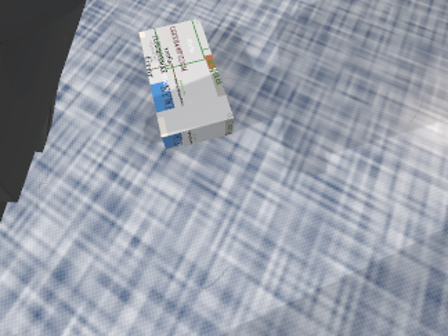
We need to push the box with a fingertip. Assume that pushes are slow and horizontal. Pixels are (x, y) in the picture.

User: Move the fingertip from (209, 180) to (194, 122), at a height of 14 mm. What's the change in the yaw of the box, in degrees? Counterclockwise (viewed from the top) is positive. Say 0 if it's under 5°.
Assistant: 0
